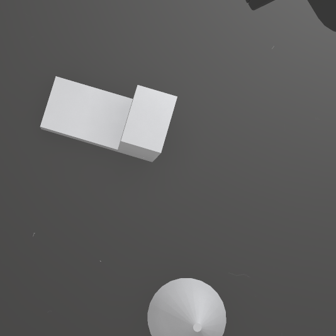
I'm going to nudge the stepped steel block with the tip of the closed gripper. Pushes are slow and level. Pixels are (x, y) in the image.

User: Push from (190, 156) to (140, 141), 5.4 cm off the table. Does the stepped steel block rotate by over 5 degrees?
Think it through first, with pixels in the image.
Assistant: In the image, it goes mostly left.
The center of mass is at (126, 122). Projected to the push's height, it's at (129, 114).
The push's line passes below the center of mass.
Pushing left, below the center of mass, turns it clockwise.
Answer: Yes
